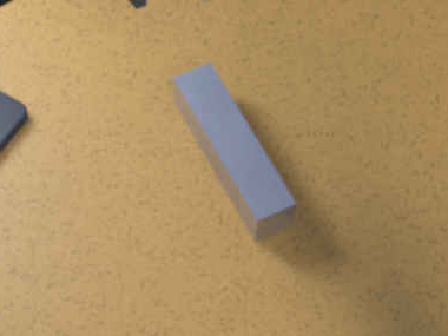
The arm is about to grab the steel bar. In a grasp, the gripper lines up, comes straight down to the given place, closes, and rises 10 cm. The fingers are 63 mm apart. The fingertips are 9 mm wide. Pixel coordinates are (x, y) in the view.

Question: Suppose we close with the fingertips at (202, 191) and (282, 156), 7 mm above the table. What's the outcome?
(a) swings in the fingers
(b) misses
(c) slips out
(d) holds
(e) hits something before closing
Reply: d
